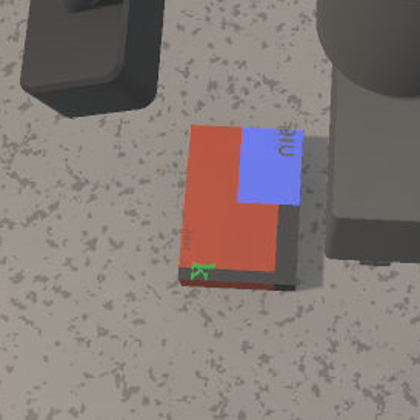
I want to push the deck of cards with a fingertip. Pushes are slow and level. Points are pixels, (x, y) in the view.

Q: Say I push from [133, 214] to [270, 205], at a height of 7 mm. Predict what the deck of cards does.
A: It slides along with almost no turn.
